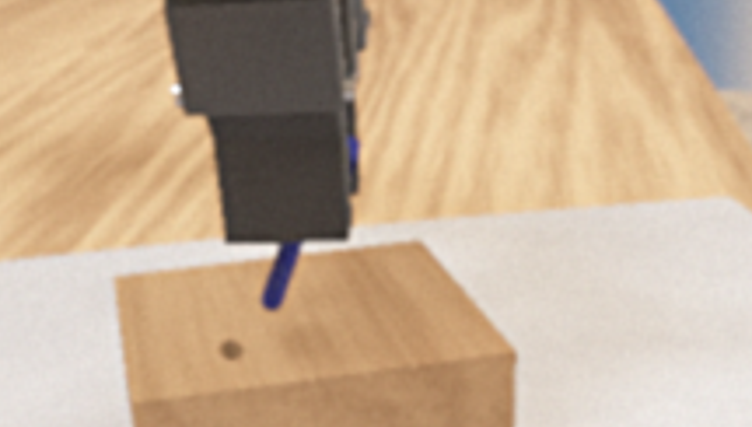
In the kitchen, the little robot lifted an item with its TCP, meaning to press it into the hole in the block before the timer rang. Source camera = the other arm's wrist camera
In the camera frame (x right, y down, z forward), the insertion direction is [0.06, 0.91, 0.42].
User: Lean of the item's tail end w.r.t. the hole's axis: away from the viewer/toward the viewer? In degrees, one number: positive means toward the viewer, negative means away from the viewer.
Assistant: 4

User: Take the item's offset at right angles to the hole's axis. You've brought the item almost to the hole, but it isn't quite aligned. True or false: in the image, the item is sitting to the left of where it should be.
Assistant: False

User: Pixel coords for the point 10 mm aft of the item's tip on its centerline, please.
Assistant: x=285, y=260

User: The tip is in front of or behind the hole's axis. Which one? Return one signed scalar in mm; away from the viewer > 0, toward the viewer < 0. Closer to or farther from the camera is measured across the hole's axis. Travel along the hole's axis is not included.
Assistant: 0.8

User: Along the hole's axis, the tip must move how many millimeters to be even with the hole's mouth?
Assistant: 9.7 mm

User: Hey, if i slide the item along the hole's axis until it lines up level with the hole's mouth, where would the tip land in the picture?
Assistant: x=273, y=345

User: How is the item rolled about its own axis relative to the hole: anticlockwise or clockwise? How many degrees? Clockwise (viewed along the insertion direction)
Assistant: Unclear from this view: probably between 31° clockwise and 4° anticlockwise. A closer look or another angle would help.

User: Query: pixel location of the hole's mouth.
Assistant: x=230, y=350

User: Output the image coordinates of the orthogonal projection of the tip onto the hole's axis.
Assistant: x=227, y=307

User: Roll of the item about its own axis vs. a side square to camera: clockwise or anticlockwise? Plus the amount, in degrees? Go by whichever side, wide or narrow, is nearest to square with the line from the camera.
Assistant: Unclear from this view: somewhere between 22° clockwise and 13° anticlockwise. A closer look or another angle would help.

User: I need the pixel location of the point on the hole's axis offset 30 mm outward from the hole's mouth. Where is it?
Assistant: x=219, y=214

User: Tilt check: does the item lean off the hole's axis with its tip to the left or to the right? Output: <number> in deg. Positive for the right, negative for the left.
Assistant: -21

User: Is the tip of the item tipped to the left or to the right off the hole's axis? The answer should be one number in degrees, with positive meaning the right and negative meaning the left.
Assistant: -21
